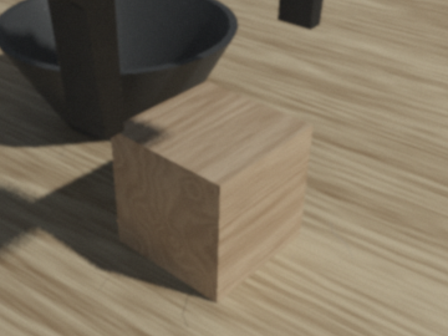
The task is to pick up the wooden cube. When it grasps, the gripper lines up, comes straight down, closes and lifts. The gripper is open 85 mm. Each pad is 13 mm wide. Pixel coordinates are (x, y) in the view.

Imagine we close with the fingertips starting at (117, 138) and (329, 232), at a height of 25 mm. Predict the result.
It's held firmly, and lifts cleanly.
